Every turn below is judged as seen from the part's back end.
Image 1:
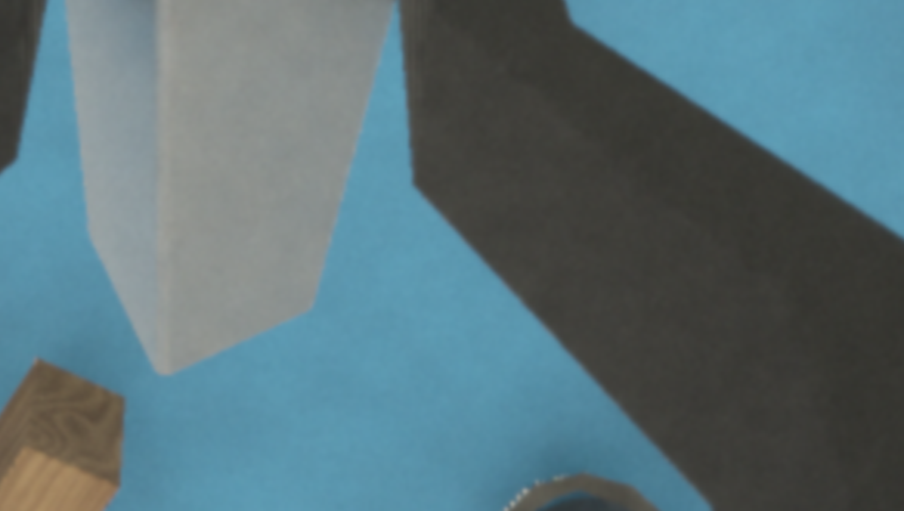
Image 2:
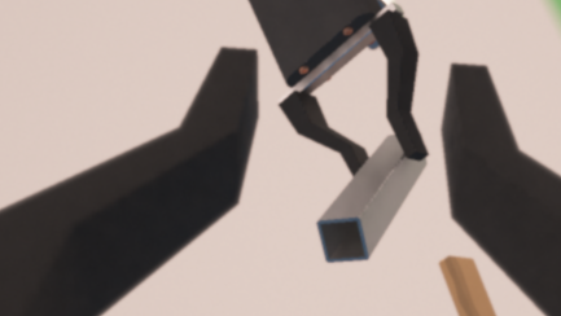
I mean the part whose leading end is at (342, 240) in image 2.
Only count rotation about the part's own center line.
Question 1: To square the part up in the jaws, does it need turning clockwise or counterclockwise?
Clockwise
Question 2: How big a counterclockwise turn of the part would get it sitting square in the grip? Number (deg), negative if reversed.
-29
